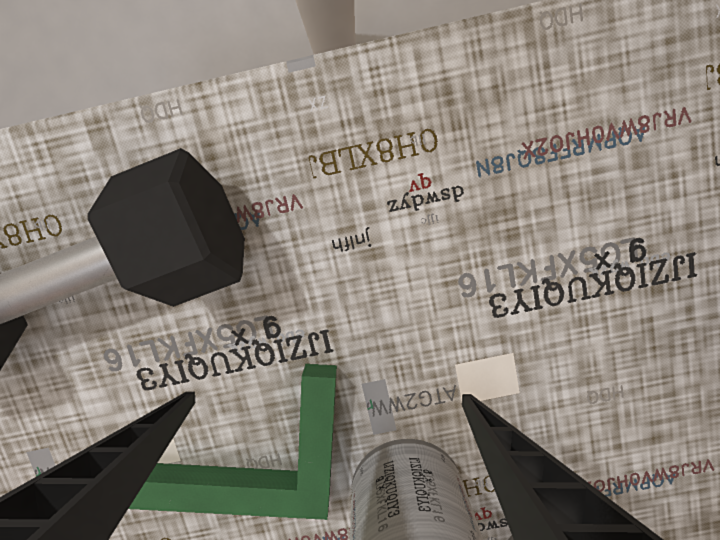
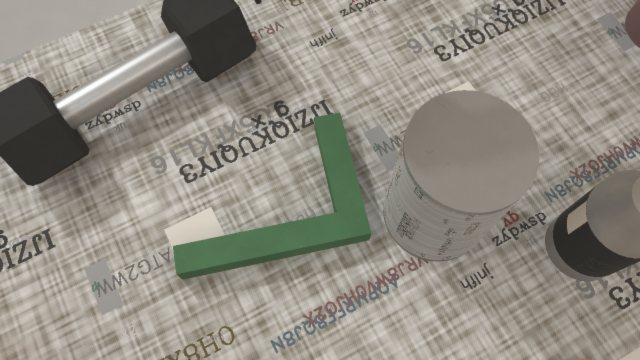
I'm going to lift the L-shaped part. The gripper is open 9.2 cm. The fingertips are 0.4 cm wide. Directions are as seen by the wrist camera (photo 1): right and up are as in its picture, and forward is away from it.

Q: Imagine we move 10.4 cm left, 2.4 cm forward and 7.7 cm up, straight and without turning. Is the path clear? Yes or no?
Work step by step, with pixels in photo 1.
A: Path of the gripper's tip: (328, 398) to (74, 188)
Height above the table: 11.3 cm to 7.6 cm
Nothing is in the way.
Answer: Yes
